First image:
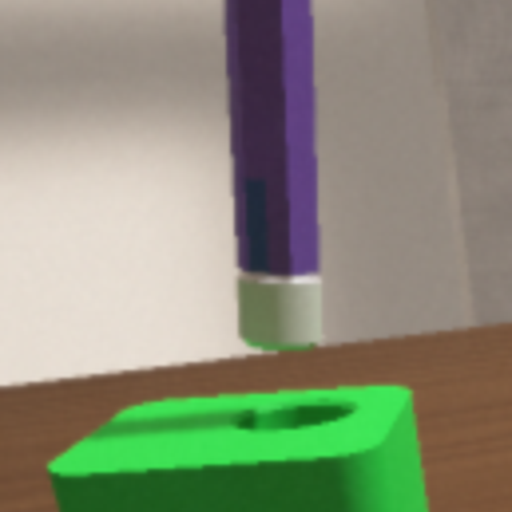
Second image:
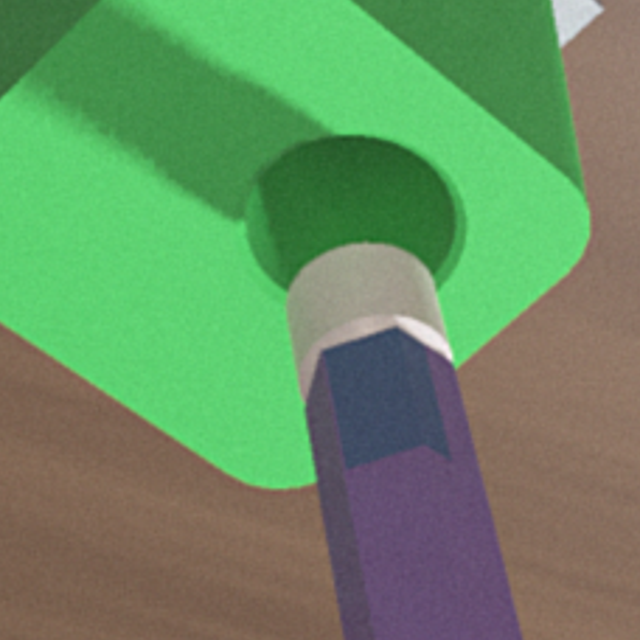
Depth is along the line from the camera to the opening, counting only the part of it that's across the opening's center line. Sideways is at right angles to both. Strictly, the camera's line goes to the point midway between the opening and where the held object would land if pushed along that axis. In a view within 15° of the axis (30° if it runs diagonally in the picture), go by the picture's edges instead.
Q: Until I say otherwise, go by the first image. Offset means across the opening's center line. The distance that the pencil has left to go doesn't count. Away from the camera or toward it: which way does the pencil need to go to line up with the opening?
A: toward
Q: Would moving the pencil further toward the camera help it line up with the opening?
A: Yes
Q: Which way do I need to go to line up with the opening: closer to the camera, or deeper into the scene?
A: Closer to the camera.
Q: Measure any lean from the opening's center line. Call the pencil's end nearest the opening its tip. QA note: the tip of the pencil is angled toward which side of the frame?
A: Left
